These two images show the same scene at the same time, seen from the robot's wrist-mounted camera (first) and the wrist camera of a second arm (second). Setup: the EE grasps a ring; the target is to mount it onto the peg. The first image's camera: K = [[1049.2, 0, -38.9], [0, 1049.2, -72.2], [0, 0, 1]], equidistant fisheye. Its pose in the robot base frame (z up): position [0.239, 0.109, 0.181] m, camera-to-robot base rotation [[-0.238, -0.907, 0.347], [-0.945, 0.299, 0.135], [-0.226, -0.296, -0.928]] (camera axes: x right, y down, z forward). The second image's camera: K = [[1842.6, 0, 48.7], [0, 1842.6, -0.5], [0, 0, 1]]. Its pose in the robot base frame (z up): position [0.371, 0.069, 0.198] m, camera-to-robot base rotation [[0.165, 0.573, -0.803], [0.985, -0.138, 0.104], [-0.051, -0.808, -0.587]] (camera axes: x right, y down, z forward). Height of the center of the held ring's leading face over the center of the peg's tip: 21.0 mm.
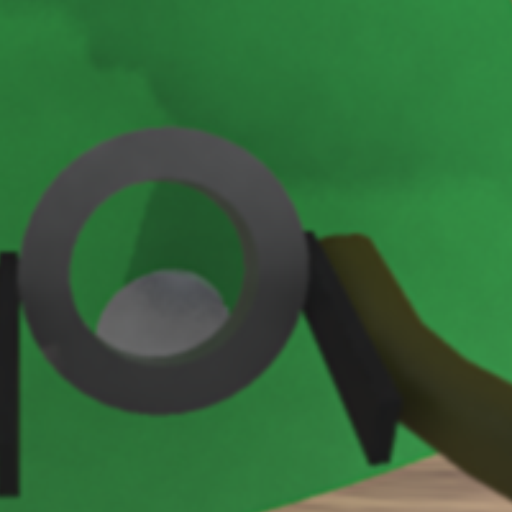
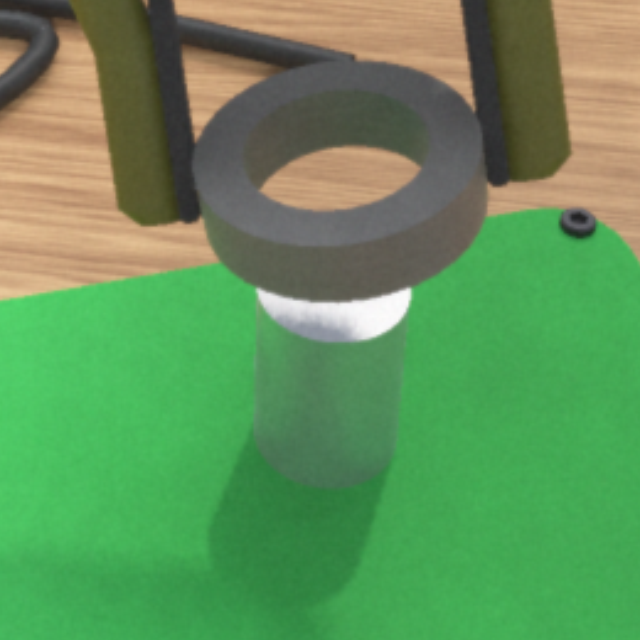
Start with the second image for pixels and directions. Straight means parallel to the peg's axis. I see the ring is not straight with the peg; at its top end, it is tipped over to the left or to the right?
It is tipped to the left.
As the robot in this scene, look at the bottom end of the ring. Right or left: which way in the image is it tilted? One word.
right
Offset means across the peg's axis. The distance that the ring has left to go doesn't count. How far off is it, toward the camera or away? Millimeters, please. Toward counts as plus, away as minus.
+9.5 mm
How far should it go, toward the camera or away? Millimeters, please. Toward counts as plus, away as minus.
-9.5 mm
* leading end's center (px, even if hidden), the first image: (156, 269)
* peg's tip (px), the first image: (164, 341)
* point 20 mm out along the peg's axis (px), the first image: (156, 358)
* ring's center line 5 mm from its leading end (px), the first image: (162, 271)
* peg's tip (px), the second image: (333, 286)
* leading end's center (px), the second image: (344, 205)
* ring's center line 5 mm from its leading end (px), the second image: (338, 167)
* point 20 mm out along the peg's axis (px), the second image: (340, 151)
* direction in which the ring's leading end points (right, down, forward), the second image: [0.21, 0.81, 0.55]
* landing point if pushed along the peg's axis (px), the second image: (335, 349)
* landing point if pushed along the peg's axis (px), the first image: (164, 265)
